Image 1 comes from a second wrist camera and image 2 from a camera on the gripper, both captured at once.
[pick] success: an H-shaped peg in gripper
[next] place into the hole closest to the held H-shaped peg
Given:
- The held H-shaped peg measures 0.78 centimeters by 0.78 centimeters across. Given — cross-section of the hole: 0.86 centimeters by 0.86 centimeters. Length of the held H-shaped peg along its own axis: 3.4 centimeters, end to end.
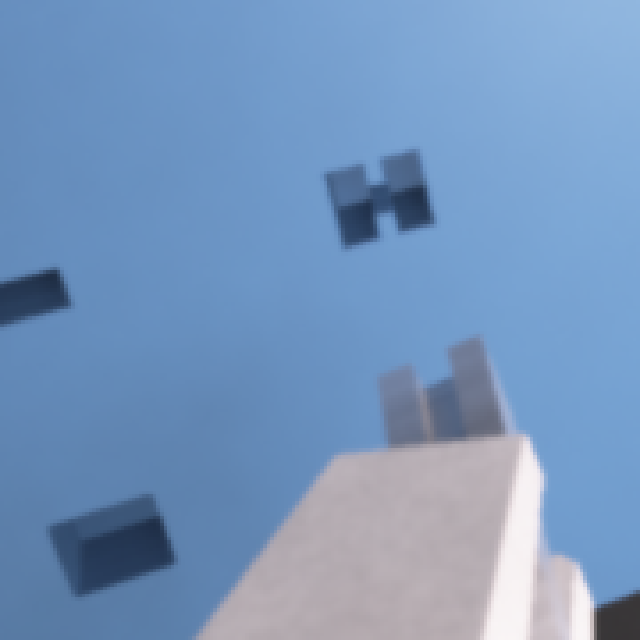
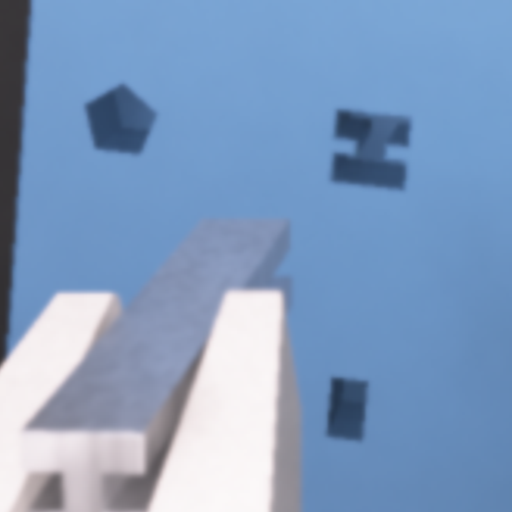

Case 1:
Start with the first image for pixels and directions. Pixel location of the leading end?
x=445, y=392
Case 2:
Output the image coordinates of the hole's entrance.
x=380, y=200
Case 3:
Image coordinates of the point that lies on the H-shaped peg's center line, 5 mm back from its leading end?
x=454, y=434
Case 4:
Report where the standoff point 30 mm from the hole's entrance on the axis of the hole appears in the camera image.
x=415, y=387
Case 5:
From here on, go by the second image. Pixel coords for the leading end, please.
x=247, y=261
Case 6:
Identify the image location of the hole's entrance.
x=370, y=150
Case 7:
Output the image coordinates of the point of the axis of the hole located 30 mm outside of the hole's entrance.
x=304, y=259
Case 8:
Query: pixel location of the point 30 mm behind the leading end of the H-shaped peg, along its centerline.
x=110, y=454
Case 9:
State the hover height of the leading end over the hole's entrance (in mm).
36.5 mm
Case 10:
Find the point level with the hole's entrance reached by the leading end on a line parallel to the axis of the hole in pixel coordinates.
x=342, y=128
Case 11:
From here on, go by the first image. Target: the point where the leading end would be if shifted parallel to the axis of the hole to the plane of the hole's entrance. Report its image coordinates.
x=396, y=163
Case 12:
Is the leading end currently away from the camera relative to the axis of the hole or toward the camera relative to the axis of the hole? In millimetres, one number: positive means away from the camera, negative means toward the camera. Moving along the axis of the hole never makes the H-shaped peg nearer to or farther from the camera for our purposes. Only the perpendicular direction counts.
-3.6
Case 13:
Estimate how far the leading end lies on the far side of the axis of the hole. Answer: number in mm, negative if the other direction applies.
-3.6
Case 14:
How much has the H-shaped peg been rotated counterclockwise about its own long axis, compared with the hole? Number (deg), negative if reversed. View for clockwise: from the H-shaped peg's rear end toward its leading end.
6.5
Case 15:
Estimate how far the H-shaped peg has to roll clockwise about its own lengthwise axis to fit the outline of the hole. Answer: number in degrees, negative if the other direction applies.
6.5
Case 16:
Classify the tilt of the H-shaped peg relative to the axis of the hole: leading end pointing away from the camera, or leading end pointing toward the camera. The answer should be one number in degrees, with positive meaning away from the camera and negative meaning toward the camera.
0.0
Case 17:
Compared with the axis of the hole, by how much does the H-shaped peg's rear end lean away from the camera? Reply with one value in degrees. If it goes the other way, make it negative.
0.0
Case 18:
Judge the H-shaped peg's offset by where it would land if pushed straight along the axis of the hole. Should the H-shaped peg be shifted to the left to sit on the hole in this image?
Yes
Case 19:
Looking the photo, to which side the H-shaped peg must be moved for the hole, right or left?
Left
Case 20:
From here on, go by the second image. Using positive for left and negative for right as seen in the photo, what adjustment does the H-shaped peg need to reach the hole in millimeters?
-3.3 mm
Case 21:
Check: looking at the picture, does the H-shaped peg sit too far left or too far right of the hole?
Too far left
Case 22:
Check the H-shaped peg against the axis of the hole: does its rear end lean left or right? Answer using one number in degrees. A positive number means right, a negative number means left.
0.0
